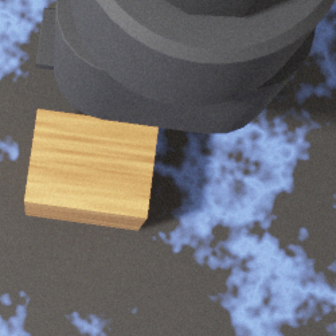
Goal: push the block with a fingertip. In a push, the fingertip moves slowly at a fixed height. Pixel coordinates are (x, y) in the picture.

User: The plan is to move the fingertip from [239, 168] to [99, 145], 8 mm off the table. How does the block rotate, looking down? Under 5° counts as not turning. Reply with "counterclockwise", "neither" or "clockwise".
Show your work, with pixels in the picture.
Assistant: In the picture, it goes mostly left.
The center of mass is at [89, 171]. Projected to the push's height, it's at [88, 176].
The push's line passes above the center of mass.
Pushing left, above the center of mass, turns it counterclockwise.
Answer: counterclockwise
